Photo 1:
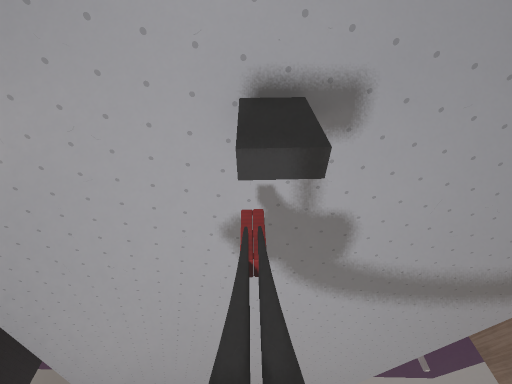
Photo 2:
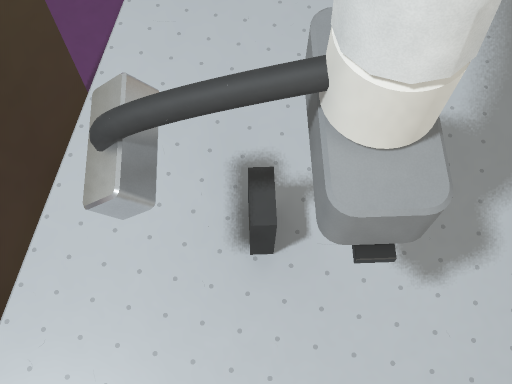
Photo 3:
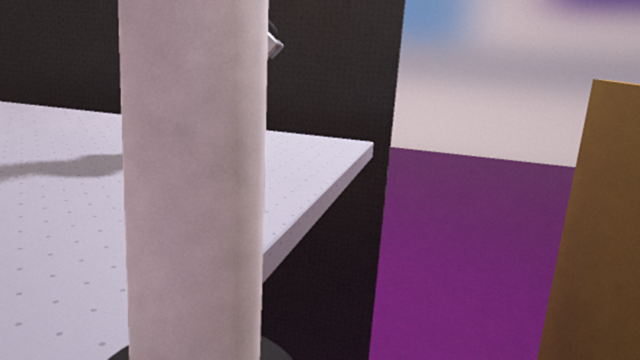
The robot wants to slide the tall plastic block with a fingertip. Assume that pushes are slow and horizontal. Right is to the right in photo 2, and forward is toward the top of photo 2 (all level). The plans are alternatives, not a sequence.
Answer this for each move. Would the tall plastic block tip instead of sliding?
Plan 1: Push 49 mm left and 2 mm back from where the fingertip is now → Yes
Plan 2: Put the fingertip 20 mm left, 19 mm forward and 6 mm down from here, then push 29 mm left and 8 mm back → Yes
